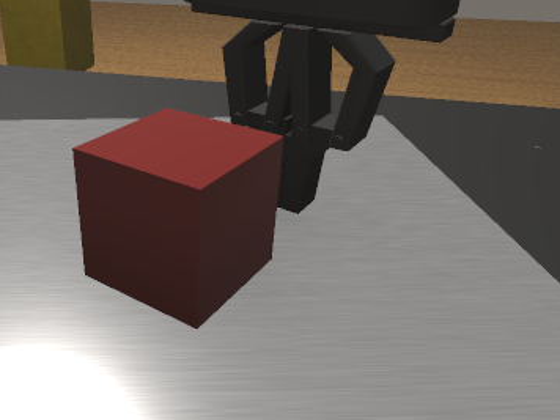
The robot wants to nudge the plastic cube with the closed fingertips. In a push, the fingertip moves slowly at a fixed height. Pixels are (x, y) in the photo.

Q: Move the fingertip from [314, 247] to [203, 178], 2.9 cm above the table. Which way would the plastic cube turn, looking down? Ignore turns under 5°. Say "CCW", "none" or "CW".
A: CCW
